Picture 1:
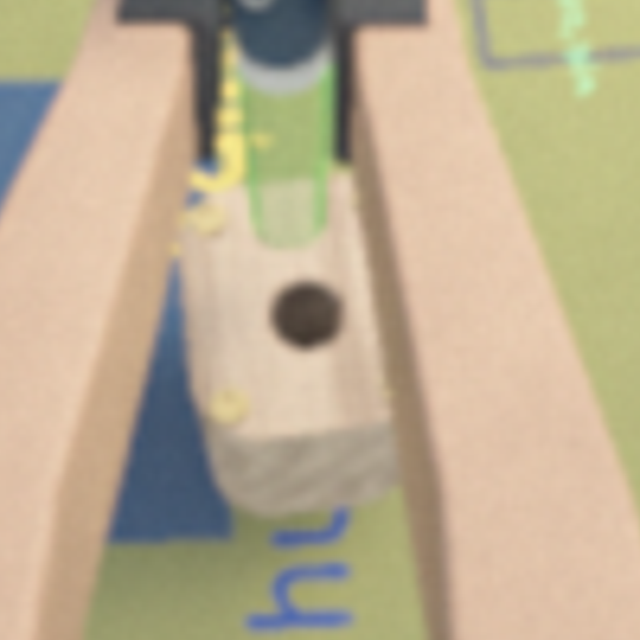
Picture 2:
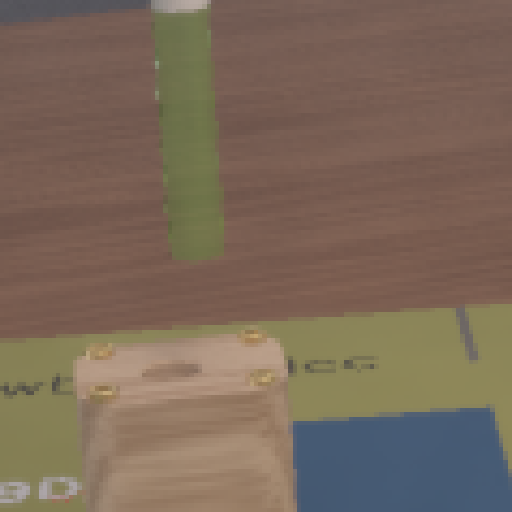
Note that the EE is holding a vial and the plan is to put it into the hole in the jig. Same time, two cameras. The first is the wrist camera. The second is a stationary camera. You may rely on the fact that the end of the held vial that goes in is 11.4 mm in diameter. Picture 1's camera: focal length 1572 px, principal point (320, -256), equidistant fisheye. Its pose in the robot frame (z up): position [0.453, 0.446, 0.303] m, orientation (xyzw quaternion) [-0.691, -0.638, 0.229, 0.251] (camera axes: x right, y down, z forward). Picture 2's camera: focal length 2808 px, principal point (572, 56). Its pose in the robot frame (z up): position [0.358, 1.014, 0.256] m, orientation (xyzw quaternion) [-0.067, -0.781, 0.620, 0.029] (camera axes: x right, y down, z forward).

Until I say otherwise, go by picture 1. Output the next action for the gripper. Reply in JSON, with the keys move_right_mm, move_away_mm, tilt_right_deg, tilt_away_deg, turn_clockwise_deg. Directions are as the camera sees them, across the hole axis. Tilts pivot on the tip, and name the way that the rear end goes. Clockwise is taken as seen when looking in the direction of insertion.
{"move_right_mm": 2.3, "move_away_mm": -7.2, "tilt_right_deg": 0, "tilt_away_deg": 0, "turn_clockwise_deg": 0}
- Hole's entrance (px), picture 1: (306, 314)
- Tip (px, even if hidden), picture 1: (288, 217)
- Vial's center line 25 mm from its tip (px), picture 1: (285, 147)
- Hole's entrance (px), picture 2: (170, 369)
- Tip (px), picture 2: (197, 254)
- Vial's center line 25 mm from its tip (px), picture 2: (189, 136)
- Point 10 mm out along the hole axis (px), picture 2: (167, 323)
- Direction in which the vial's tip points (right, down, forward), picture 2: [0.04, 0.97, 0.23]
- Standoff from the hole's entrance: 24 mm
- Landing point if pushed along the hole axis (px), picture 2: (205, 363)
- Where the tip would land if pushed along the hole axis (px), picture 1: (290, 273)
